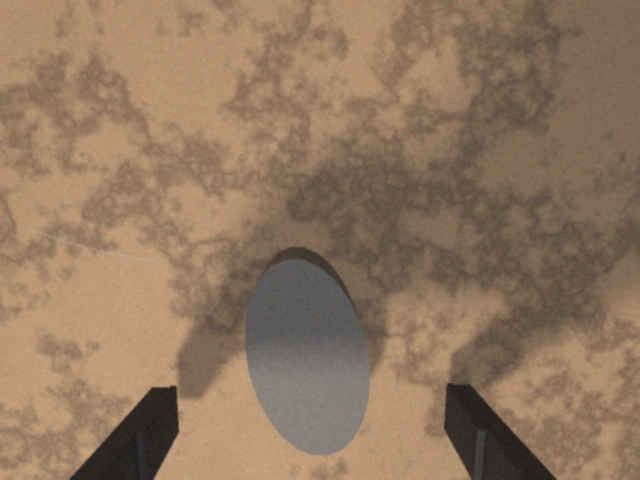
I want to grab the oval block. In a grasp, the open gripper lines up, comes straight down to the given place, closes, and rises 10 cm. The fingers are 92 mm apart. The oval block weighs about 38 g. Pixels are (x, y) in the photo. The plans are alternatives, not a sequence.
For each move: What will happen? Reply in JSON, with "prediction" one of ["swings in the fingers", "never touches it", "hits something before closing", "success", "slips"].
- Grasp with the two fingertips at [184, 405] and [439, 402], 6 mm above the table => {"prediction": "success"}
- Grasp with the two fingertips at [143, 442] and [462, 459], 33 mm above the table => {"prediction": "never touches it"}
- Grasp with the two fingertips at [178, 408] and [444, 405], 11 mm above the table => {"prediction": "success"}
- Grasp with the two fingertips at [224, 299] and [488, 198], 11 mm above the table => {"prediction": "slips"}
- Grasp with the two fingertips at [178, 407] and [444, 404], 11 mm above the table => {"prediction": "success"}
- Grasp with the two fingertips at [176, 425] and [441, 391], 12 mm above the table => {"prediction": "success"}
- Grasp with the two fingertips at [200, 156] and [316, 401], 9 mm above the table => {"prediction": "hits something before closing"}
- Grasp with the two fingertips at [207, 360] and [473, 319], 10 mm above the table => {"prediction": "success"}
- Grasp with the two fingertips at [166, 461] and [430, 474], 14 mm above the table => {"prediction": "never touches it"}
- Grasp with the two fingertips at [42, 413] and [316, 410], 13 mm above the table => {"prediction": "hits something before closing"}
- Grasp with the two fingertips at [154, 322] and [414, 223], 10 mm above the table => {"prediction": "success"}
